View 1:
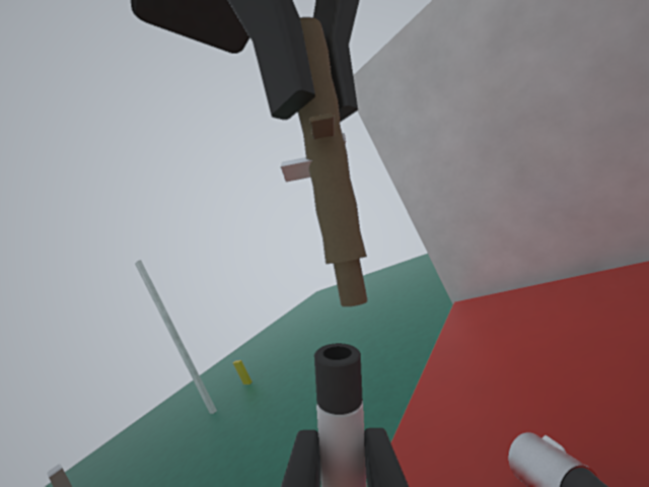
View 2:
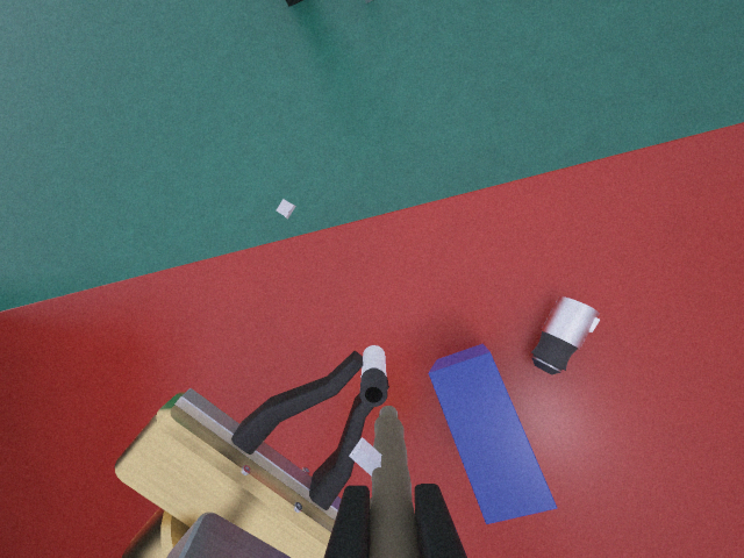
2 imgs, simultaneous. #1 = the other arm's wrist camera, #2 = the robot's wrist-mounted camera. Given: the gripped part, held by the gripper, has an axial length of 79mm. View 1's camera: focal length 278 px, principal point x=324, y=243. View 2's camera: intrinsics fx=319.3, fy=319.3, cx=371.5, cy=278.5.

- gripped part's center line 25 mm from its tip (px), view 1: x=337, y=215
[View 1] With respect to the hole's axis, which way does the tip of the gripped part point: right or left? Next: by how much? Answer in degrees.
8° right
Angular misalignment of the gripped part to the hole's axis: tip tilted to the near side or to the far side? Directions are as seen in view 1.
near side
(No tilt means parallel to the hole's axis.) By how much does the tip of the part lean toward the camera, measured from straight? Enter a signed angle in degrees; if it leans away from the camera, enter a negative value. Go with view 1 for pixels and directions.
7°
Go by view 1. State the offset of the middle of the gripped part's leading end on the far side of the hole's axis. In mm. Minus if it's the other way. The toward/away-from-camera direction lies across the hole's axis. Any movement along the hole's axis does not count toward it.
+3
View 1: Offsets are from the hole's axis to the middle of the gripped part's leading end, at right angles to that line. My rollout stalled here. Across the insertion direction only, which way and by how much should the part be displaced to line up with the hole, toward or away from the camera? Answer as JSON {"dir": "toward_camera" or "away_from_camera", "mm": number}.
{"dir": "toward_camera", "mm": 3}
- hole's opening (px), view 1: x=337, y=352
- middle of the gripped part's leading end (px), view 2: x=388, y=414
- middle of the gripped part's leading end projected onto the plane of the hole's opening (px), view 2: x=387, y=397
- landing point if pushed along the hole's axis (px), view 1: x=356, y=346
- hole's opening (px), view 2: x=373, y=394
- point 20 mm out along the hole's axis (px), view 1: x=333, y=280
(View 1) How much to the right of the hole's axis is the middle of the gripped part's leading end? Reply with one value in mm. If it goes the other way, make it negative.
+5
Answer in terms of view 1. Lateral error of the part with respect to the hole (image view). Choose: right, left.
Right
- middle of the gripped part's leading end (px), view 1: x=354, y=303
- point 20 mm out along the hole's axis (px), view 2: x=373, y=423
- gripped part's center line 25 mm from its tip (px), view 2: x=389, y=447
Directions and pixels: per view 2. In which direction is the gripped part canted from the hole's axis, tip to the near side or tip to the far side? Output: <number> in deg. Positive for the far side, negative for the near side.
+10
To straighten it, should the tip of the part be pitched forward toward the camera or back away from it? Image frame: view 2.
The tip should be pitched forward toward the camera.
